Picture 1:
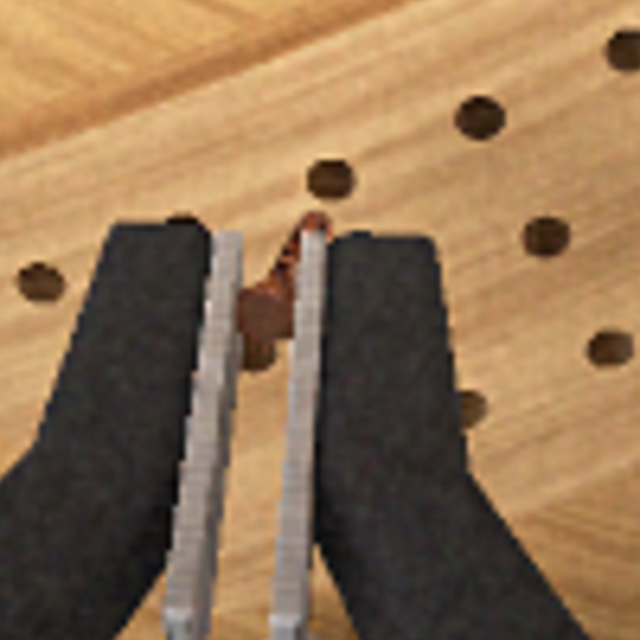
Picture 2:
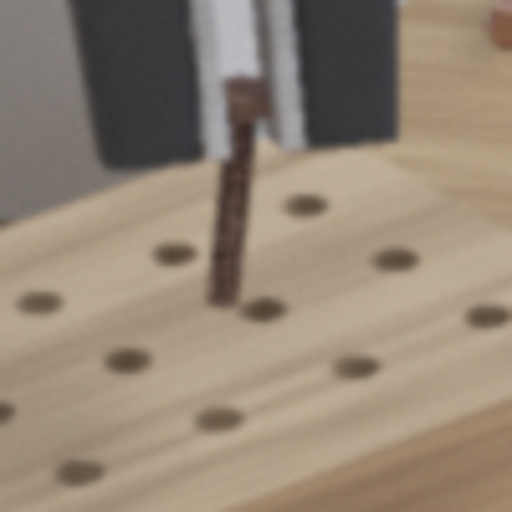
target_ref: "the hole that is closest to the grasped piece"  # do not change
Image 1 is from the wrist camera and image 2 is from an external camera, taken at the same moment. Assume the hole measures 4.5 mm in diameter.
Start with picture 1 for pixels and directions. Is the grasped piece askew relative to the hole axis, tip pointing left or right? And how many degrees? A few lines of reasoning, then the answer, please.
Tip at (316, 225)
20 mm back along its center line: (264, 318)
If it were straight, that would be at (305, 322)
The difference has a component of 40.6 px left
At about 13.96 px/mm, that's 40.6 / 13.96 = 2.9 mm
Its tail end leans asin(2.9 / 20) = 8° that way, so its tip points right
Answer: Right, 8 deg
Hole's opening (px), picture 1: (331, 180)
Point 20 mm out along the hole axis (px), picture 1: (323, 266)
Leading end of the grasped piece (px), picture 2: (222, 301)
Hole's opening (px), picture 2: (218, 419)
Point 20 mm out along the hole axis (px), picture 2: (206, 209)
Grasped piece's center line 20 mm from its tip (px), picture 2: (245, 87)
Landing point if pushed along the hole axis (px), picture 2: (228, 418)
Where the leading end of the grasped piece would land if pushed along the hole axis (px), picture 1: (321, 179)

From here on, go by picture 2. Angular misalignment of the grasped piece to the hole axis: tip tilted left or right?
Left

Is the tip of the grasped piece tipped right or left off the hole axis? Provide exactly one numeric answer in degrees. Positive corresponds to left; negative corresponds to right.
+8
